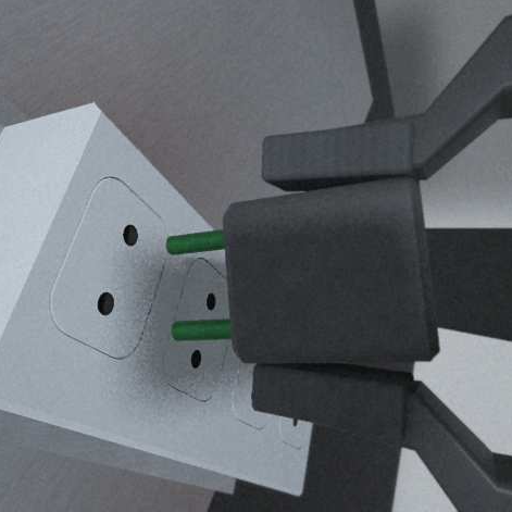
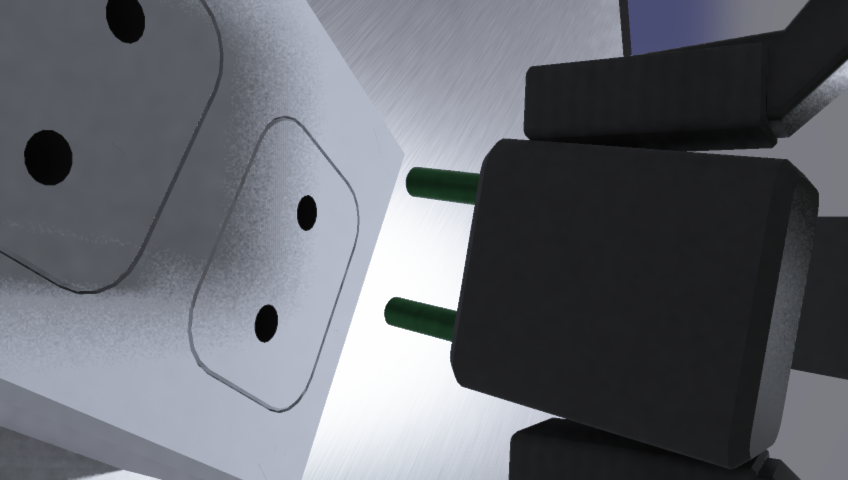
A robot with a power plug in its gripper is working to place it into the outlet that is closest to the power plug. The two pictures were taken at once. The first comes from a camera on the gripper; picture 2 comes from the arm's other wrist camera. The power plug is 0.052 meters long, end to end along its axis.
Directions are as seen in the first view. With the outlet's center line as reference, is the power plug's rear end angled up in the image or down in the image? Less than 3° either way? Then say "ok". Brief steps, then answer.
Tip at (171, 288)
50 mm back along its center line: (417, 268)
If it were straight, that would be at (415, 296)
The difference has a component of 28.3 px up in the image
At about 5.82 px/mm, that's 28.3 / 5.82 = 4.9 mm
Its rear end leans asin(4.9 / 50) = 6° that way, so its tip points down in the image
=> up
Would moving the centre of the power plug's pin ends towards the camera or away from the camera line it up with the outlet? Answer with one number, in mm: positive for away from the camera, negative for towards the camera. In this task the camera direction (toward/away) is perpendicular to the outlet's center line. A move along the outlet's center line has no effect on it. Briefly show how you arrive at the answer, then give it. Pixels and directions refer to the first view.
The first view: tip at (171, 288), outlet at (118, 268)
The second view: tip at (401, 246), outlet at (287, 266)
Let g be the gap along the axis, d the offset away from the first view's camera, and s the offset downward in the first view
s ≈ 4.4 mm
In the first view it looks 11.8 mm out along the axis: 0.72 g + 0.69 d - 0.02 s = 11.8
In the second view it looks 16.0 mm out along the axis: 0.82 g - 0.58 d - 0.01 s = 16.0
Solving: g = 18.3 mm, d = -1.8 mm
=> 1.8
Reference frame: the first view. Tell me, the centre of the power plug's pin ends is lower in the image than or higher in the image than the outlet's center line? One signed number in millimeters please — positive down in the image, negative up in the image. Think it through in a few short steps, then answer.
Tip at (171, 288), outlet at (118, 268)
Gap along the axis ≈ 18.2 mm
Pushed straight in, it lands at (112, 286)
Its miss has a component of 17.8 px down in the image
Scale that way ≈ 4.06 px/mm
Offset = 17.8 / 4.06 = 4.4 mm
=> 4.4
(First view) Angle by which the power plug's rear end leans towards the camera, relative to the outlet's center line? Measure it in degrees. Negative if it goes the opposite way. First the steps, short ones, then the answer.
If it were straight, the power plug would be seen about 53° from end-on
It's seen about 63° from end-on
Its rear end leans 63 - 53 = 10° away from the camera, so its tip points towards the camera
=> -10
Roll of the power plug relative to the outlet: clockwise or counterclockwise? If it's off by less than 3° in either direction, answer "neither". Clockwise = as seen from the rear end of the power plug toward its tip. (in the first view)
counterclockwise
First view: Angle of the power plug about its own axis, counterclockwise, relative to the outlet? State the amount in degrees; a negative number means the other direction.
25
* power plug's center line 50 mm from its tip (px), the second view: (769, 314)
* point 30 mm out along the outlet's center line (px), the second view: (469, 282)
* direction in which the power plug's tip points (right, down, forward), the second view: [-0.80, -0.14, 0.58]
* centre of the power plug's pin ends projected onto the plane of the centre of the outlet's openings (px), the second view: (297, 238)
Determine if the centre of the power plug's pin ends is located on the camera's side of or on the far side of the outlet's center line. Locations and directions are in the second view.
far side
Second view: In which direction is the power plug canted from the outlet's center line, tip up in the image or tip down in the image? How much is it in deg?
up, 5°
